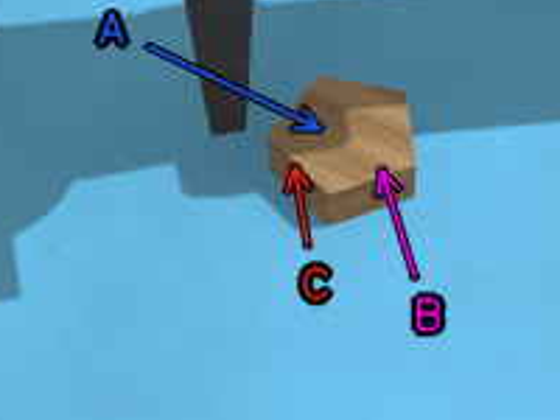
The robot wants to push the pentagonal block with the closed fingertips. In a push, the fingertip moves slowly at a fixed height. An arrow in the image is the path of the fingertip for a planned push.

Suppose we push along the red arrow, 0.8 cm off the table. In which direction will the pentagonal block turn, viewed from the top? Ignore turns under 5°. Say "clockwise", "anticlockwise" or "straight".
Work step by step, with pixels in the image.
The push goes from [307, 245] to [294, 167].
In the image, it goes mostly up.
The center of mass is at [346, 148].
The push's line passes left of the center of mass.
Pushing up, left of the center of mass, turns it clockwise.
Answer: clockwise
